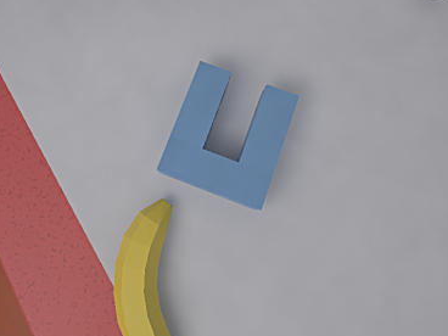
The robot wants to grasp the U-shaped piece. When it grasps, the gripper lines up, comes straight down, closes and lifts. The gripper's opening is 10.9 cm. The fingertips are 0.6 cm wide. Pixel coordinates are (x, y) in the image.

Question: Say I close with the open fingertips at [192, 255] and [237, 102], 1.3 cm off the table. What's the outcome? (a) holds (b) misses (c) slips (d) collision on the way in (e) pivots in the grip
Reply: a
